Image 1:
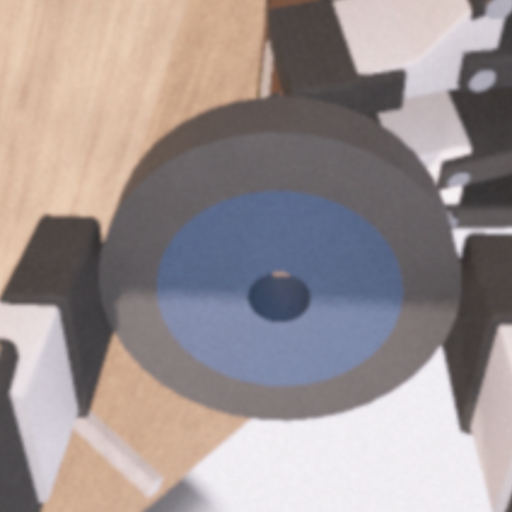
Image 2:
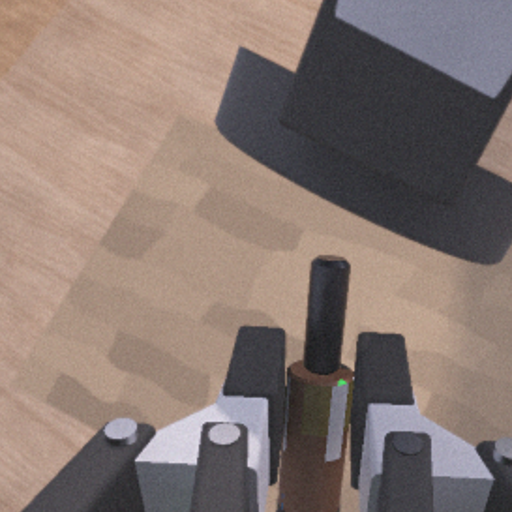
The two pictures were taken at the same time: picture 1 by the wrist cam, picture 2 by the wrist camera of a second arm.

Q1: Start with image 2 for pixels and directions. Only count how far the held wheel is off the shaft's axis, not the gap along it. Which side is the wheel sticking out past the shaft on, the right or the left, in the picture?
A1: right
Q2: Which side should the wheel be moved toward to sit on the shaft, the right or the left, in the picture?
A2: left
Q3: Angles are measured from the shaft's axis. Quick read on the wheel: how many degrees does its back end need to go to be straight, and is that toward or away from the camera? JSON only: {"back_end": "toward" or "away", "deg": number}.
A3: {"back_end": "away", "deg": 2}
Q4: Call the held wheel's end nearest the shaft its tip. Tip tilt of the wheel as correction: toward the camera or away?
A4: As correction, the tip should be tilted 2° toward the camera.
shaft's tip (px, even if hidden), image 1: [281, 211]
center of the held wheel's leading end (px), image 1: [281, 252]
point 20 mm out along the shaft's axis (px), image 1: [274, 306]
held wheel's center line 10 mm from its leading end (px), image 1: [279, 288]
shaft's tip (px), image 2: [331, 257]
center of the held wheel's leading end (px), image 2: [360, 192]
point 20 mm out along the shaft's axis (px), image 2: [342, 141]
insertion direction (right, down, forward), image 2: [-0.09, 0.92, 0.39]
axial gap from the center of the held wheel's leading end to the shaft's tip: 11.9 mm
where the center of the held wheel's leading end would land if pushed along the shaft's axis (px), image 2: [353, 260]
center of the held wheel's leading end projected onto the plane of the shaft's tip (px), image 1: [285, 196]
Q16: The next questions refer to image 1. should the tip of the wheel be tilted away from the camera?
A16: no
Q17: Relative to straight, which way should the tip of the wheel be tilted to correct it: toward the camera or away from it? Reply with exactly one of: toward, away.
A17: toward
